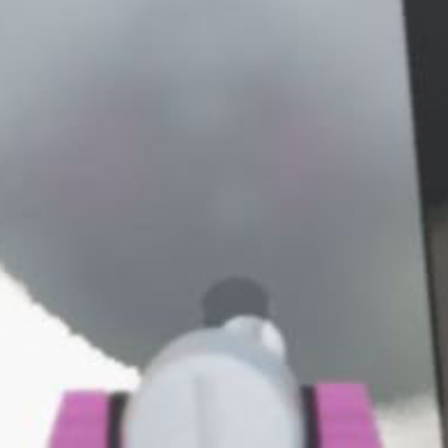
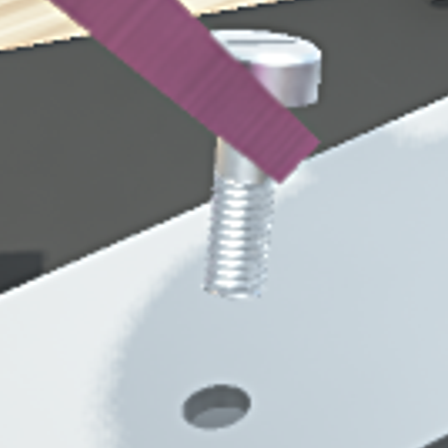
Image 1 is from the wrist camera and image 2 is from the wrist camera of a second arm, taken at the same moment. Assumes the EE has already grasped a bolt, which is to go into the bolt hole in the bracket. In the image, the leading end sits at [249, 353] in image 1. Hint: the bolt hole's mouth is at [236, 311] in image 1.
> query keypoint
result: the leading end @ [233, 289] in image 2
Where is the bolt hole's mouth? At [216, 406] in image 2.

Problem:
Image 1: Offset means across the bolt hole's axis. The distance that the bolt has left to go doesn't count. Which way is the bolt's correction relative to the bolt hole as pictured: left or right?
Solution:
Left
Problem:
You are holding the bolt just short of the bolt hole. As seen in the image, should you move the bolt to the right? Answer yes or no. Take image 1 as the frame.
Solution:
No
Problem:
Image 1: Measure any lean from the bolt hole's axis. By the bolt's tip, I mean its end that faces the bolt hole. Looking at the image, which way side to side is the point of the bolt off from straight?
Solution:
Right
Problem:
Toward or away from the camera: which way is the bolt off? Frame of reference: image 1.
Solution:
Toward the camera
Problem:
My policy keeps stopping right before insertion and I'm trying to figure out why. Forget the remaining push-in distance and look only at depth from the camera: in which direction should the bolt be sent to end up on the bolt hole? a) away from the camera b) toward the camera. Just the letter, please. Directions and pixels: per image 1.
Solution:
a
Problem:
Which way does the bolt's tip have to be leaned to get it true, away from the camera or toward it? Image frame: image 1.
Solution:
Toward
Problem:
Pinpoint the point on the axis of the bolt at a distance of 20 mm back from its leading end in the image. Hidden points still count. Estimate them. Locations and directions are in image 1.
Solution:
[226, 403]
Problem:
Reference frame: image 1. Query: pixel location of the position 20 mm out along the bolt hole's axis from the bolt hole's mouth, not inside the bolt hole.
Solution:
[244, 412]
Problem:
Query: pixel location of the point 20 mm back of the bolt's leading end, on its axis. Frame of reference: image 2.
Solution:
[249, 134]
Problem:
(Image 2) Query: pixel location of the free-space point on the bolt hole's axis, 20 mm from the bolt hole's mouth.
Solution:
[193, 278]
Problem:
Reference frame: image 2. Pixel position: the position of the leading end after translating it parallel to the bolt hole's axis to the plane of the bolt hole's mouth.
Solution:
[251, 396]
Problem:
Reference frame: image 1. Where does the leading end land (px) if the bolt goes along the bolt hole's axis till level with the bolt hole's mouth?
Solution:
[242, 275]
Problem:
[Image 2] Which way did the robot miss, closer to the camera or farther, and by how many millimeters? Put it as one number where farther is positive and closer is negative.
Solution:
+0.9 mm
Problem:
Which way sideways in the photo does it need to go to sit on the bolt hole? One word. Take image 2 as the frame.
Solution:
left
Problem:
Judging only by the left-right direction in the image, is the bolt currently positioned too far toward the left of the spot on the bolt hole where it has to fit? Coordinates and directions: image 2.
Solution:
No
